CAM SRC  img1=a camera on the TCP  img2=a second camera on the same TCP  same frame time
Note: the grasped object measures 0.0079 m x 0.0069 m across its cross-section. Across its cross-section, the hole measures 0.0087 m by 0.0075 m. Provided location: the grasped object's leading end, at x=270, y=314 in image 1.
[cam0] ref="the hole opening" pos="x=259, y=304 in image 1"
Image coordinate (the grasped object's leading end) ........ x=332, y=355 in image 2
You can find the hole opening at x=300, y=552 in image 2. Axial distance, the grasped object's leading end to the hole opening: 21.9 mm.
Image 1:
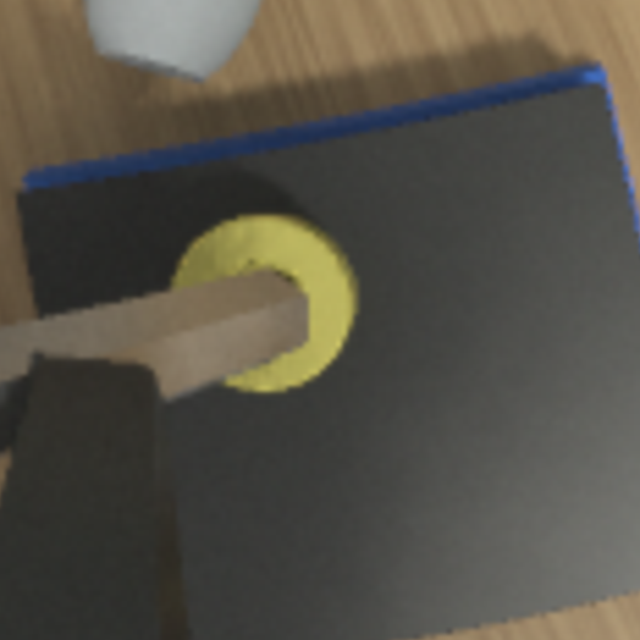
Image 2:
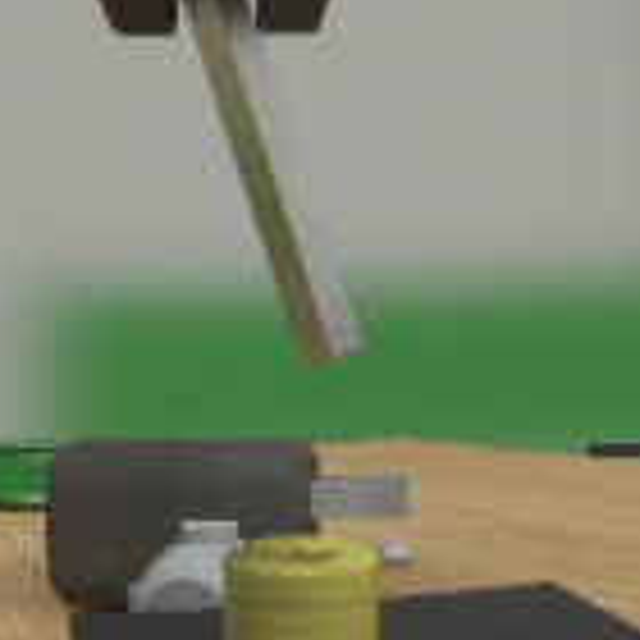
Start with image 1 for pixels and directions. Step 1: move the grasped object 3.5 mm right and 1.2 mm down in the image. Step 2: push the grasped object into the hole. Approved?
Not yet. That move goes the wrong way. Swing the grasped object's rear end 18 deg right and 4 deg up in the image, pivoting on its tip. Roll it 12 deg counterclockwise, as seen from its rear end. Shift the grasped object 3.5 mm left and 1.2 mm down in the image. Then push it straight in.
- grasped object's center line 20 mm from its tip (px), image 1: x=143, y=354
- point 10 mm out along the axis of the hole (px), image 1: x=245, y=314
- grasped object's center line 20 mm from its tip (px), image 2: x=275, y=182
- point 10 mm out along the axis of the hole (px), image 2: x=300, y=464
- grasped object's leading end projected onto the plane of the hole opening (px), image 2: x=332, y=550
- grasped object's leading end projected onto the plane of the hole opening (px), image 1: x=297, y=293
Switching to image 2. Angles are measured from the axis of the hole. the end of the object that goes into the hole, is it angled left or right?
right
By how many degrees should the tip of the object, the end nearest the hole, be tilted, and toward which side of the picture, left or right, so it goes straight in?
18° to the left
